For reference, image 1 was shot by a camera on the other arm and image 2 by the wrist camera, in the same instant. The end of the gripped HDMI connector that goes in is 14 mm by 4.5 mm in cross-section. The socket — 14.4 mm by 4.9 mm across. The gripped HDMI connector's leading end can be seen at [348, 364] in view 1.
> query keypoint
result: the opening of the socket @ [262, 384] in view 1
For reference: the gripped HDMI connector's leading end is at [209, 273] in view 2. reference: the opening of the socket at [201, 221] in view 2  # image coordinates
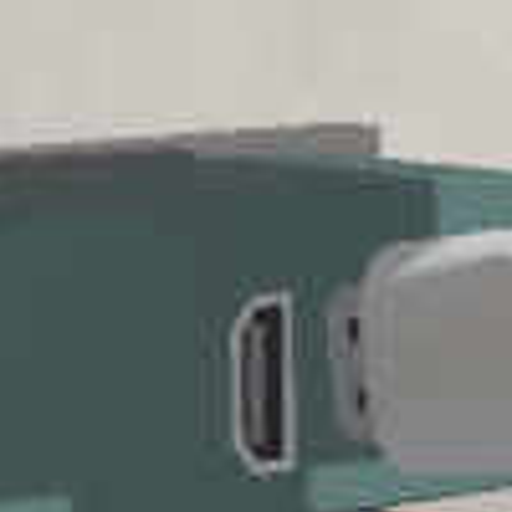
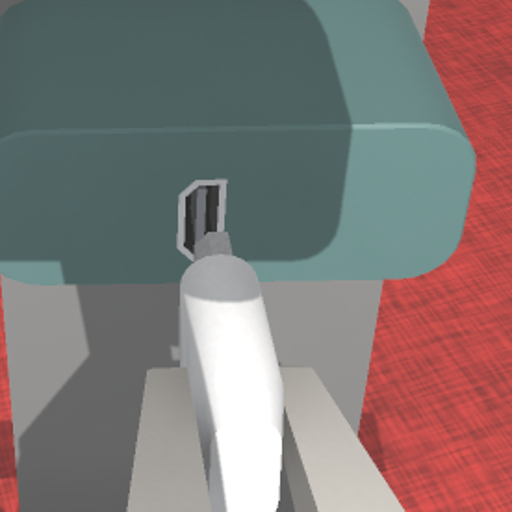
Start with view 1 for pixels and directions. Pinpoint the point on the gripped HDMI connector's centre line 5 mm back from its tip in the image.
[382, 361]

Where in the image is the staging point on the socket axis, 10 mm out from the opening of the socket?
[326, 396]

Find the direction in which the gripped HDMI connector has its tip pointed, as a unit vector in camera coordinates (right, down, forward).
[-0.60, 0.16, 0.78]

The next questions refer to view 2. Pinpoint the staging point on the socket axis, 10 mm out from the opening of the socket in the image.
[207, 271]

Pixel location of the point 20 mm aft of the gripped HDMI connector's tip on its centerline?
[228, 377]

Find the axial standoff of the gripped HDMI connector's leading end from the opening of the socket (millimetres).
14

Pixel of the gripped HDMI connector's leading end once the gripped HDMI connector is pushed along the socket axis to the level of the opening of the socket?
[200, 204]

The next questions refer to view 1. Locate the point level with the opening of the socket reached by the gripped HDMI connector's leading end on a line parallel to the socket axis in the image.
[260, 348]

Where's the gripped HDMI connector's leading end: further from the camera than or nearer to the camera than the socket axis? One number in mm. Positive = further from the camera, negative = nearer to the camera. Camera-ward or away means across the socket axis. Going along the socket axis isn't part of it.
-1

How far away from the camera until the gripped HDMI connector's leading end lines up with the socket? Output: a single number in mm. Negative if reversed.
1

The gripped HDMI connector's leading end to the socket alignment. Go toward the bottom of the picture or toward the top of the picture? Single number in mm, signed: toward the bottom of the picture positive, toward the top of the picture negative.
3

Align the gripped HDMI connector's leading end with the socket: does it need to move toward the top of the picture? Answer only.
No

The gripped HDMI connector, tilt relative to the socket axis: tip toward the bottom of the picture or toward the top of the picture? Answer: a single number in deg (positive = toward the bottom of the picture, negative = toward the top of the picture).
8

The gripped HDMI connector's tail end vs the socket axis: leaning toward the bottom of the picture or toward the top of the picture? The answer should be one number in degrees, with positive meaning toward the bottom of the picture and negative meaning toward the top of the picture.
-8

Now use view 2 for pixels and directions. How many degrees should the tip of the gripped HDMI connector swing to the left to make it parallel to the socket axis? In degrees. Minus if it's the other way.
-1

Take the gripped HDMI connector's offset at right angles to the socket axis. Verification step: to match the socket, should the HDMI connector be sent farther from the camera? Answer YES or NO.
YES
